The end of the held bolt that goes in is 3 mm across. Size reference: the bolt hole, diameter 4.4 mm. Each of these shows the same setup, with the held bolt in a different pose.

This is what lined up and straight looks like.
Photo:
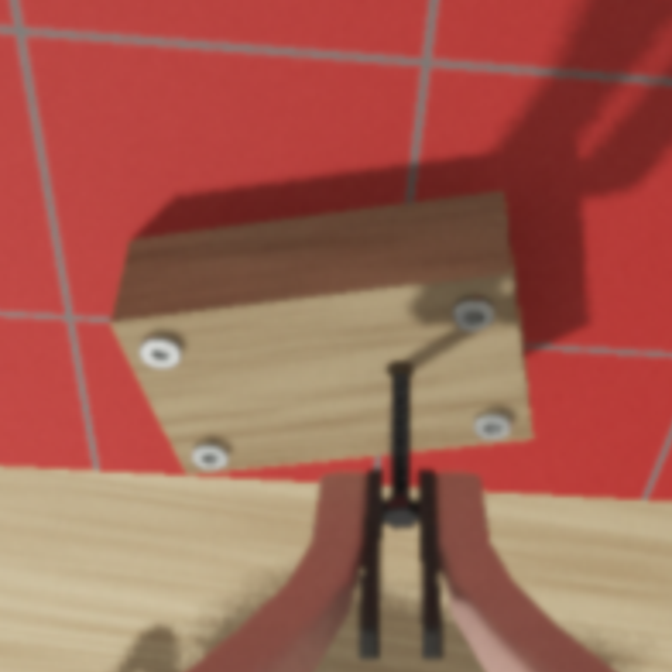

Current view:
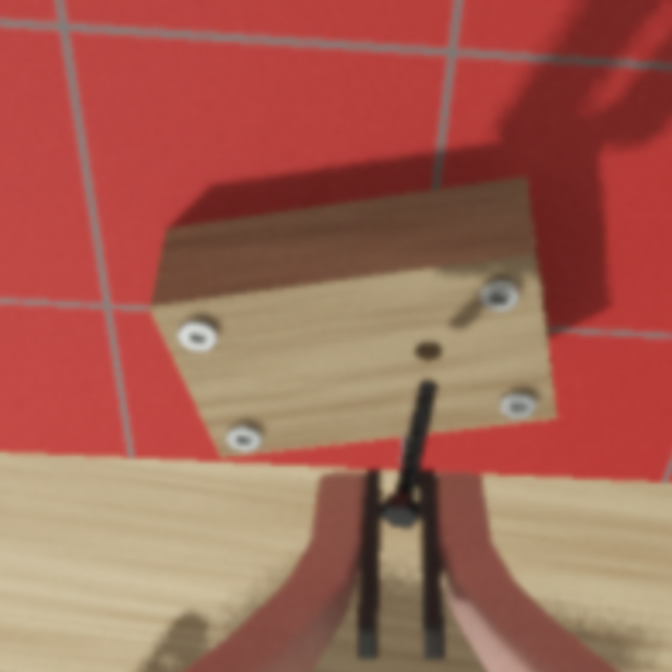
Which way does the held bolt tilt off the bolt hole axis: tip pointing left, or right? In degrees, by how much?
10° right
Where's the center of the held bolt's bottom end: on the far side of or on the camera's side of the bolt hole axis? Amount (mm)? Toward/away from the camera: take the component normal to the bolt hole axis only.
1.5 mm to the camera's side
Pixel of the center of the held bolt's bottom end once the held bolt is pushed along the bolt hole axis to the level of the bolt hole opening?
(427, 343)

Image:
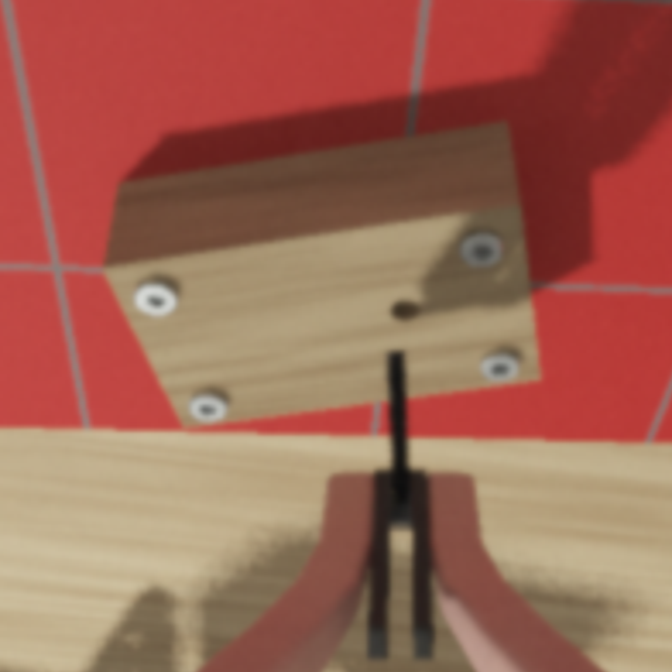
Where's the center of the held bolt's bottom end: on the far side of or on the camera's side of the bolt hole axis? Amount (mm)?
2.5 mm to the far side
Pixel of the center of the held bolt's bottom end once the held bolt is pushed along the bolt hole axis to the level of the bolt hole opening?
(394, 323)

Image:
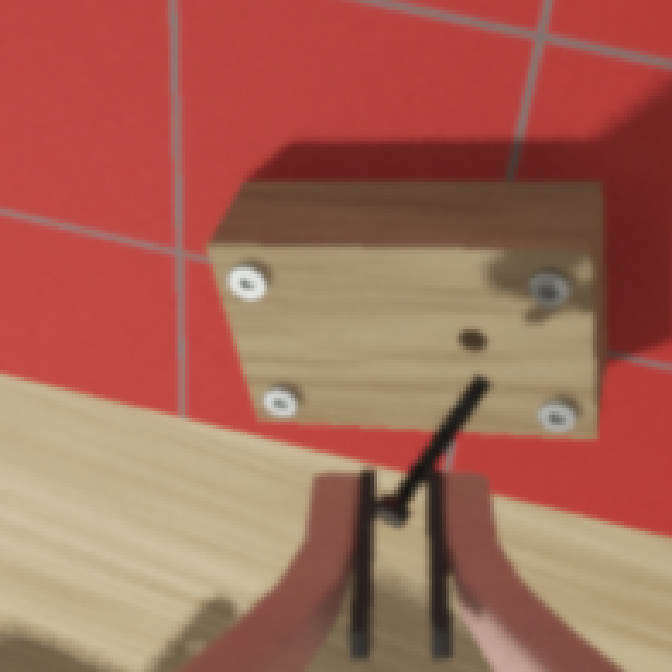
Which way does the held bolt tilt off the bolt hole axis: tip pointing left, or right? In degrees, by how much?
18° right
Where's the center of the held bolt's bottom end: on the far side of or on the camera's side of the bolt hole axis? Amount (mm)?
1.7 mm to the camera's side
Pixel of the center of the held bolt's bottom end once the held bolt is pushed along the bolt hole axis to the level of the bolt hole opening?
(494, 336)

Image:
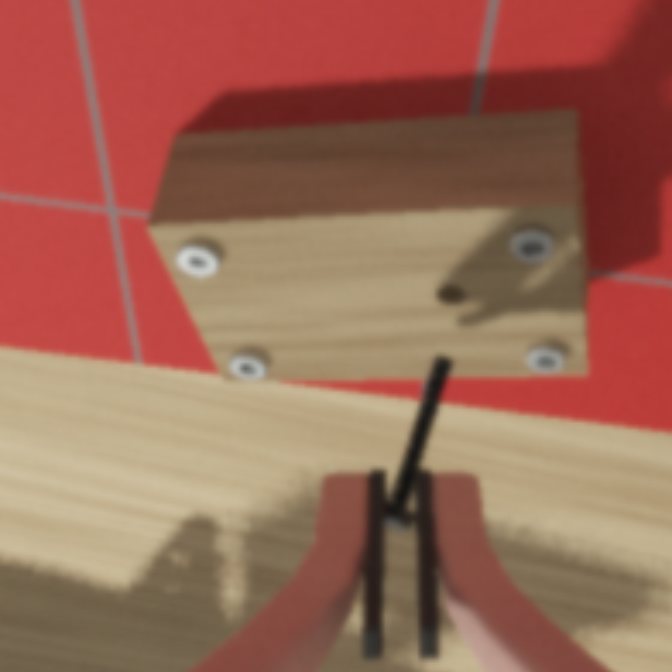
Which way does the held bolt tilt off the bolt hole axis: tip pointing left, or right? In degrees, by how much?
11° right
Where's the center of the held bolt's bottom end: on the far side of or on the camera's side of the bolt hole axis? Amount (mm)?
7.6 mm to the far side
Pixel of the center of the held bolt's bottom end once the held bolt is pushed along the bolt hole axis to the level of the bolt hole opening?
(447, 330)

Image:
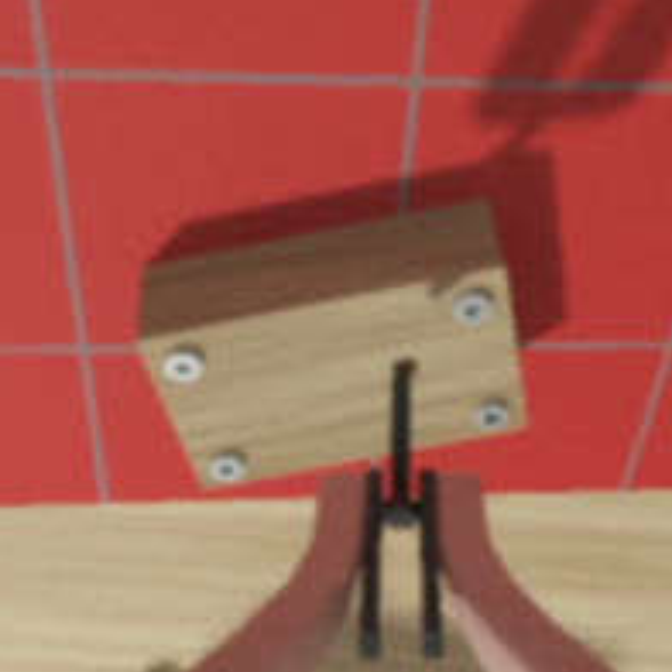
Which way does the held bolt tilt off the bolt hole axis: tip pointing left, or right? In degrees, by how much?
6° right
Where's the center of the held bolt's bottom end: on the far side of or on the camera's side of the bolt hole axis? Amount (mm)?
9.1 mm to the camera's side
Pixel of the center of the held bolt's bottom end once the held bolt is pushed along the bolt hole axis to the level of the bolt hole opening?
(392, 324)
